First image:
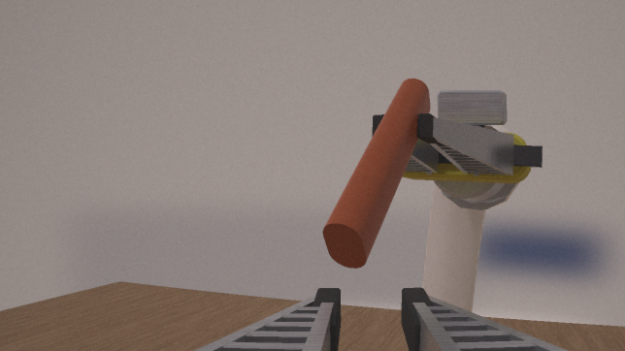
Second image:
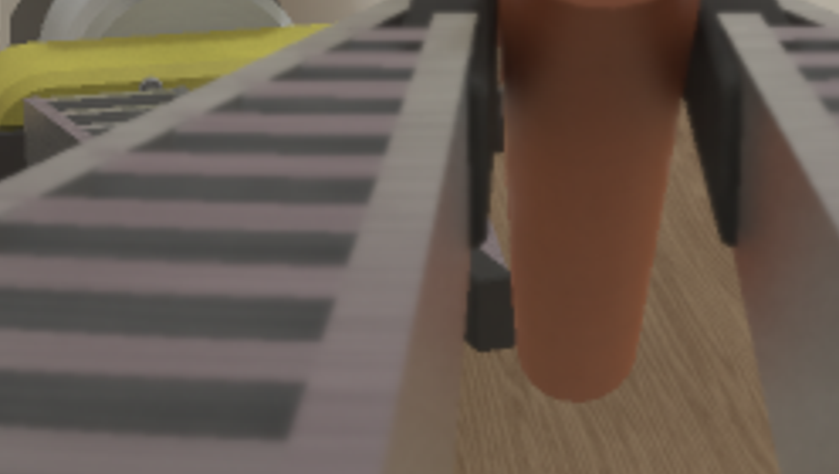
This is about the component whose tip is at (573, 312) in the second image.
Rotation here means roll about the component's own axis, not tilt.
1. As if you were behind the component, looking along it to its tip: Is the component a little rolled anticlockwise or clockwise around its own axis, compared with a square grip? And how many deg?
5° anticlockwise
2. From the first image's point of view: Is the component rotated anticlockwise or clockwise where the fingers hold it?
Clockwise
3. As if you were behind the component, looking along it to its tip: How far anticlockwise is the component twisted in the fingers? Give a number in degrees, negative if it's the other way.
+5
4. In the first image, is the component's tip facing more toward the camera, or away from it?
Toward
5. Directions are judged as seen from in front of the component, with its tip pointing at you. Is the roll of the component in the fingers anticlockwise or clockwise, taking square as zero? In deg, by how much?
5° clockwise
